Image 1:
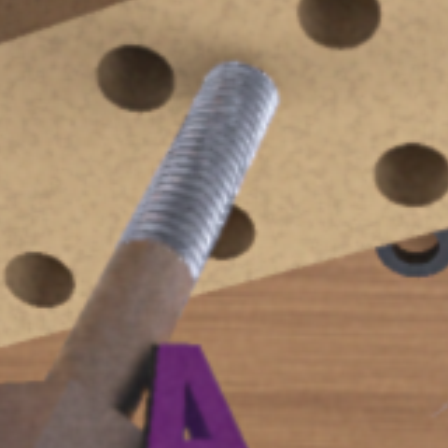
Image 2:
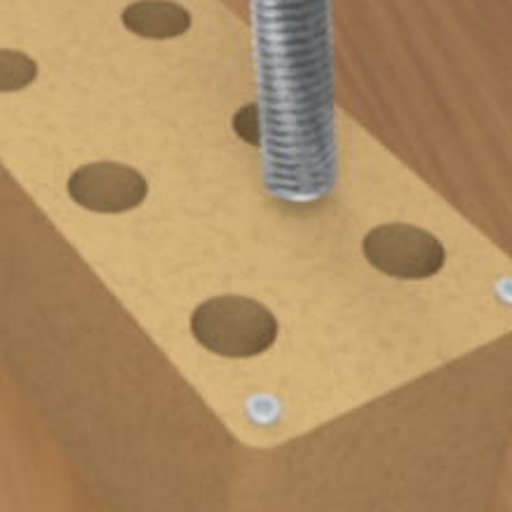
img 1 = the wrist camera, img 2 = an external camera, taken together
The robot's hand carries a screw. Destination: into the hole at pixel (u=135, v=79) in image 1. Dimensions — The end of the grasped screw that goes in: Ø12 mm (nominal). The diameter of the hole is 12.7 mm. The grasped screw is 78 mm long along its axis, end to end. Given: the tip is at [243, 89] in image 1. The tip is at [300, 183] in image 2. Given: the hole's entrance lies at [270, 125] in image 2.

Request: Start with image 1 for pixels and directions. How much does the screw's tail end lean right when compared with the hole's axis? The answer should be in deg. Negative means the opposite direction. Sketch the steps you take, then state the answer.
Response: Tip at [243, 89]
50 mm back along its center line: [122, 332]
If it were straight, that would be at [195, 309]
The difference has a component of 62.5 px left
At about 8.04 px/mm, that's 62.5 / 8.04 = 7.8 mm
Its tail end leans asin(7.8 / 50) = 9° that way, so its tip points right
Answer: -9
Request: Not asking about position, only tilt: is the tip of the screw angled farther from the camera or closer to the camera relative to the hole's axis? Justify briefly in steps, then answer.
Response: If it were straight, the screw would be seen about 33° from end-on
It's seen about 43° from end-on
Its tail end leans 43 - 33 = 10° farther from the camera, so its tip points closer to the camera
Answer: closer
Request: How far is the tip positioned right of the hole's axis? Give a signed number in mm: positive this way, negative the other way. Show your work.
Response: Tip at [243, 89], hole at [135, 79]
Gap along the axis ≈ 2.3 mm
Pushed straight in, it lands at [244, 81]
Its miss has a component of 105.6 px right
Scale that way ≈ 6.36 px/mm
Offset = 105.6 / 6.36 = 16.6 mm
Answer: +16.6
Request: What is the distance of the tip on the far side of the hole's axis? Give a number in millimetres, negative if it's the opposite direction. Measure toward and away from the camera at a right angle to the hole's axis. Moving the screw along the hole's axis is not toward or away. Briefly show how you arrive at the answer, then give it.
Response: Image 1: tip at [243, 89], hole at [135, 79]
Image 2: tip at [300, 183], hole at [270, 125]
Let g be the gap along the axis, d the offset away from image 1's camera, and s the offset to the right in image 1
s ≈ 16.6 mm
In image 1 it looks -3.9 mm out along the axis: 0.56 g + 0.82 d - 0.06 s = -3.9
In image 2 it looks -8.4 mm out along the axis: 0.78 g - 0.03 d - 0.62 s = -8.4
Solving: g = 2.2 mm, d = -5.1 mm
Answer: -5.1
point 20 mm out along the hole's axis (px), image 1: [109, 152]
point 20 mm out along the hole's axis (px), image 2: [283, 26]
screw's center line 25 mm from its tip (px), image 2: [292, 40]
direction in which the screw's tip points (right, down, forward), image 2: [0.09, 0.86, 0.51]
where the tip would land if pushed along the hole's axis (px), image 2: [298, 194]
